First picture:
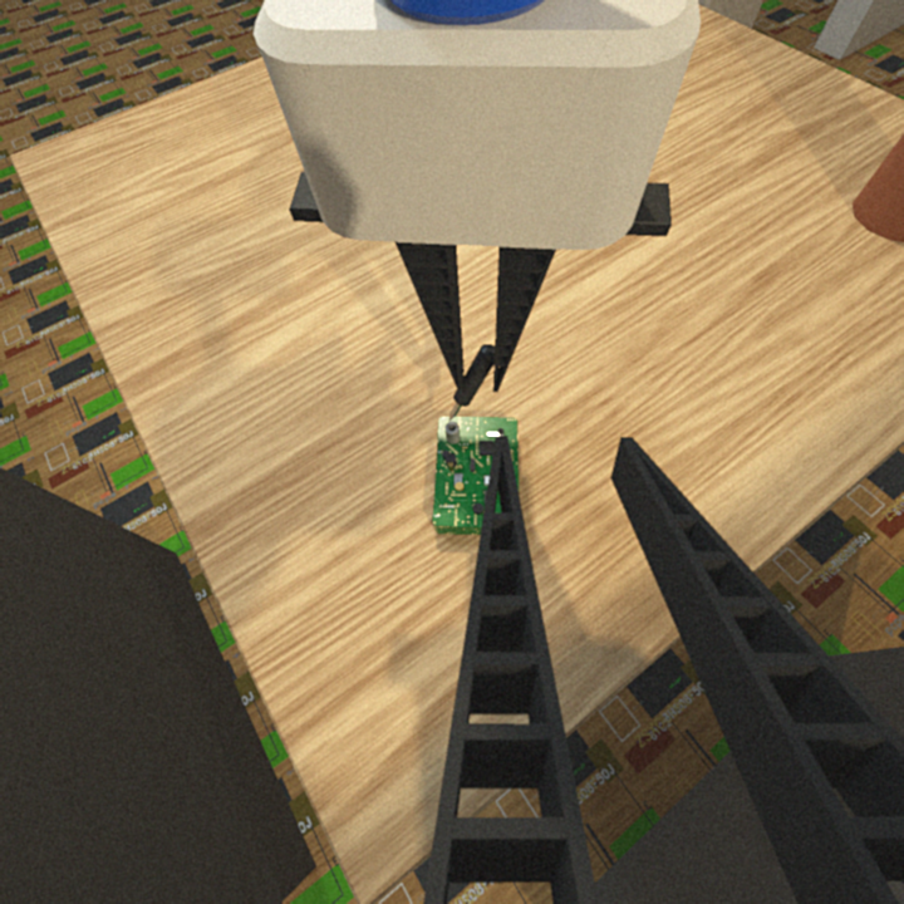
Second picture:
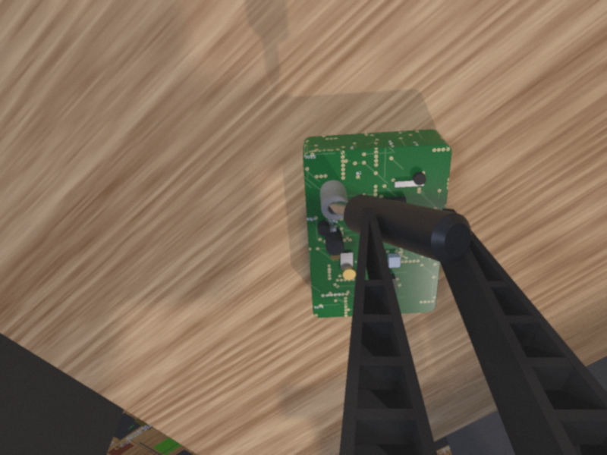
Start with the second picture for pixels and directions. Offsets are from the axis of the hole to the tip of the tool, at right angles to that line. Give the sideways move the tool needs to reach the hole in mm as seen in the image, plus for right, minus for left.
+2 mm
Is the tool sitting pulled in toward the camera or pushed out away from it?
Pulled in toward the camera, 3 mm.
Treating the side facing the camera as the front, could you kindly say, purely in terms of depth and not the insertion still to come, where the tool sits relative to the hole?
In front of it
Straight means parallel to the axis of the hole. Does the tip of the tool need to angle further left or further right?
Further right
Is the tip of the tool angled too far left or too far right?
Too far left
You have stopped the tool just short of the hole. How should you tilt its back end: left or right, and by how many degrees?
Left, 27°
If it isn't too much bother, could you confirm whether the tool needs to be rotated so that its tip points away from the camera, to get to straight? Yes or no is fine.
No
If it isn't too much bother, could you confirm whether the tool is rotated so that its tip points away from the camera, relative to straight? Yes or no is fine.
Yes
